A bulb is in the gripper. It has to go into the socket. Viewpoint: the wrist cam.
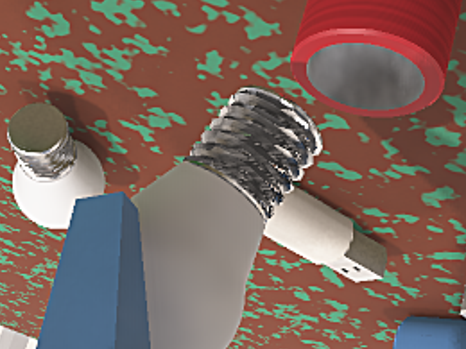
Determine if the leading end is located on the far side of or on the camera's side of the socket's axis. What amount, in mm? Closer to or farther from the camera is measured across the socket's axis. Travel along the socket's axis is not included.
2 mm to the far side
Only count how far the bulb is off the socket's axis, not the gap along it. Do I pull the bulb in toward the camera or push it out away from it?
Pull it in toward the camera, 2 mm.
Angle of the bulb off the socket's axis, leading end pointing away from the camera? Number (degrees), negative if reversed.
-2
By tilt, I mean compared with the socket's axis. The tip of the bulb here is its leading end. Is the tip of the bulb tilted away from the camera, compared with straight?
No
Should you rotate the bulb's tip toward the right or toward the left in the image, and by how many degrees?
Toward the left, 19°
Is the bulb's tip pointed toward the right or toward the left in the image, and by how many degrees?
Toward the right, 19°
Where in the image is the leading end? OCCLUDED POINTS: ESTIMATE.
(279, 118)
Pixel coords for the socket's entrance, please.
(363, 78)
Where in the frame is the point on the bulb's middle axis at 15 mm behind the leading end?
(203, 219)
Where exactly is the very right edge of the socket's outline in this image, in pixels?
(422, 91)
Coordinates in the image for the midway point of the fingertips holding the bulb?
(146, 242)
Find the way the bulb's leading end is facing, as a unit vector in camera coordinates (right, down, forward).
[0.60, -0.77, 0.23]
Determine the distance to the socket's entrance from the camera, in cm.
9.8 cm
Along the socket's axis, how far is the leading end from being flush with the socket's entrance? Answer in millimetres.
7 mm
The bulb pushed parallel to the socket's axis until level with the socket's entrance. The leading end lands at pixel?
(293, 71)
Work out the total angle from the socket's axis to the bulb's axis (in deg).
19
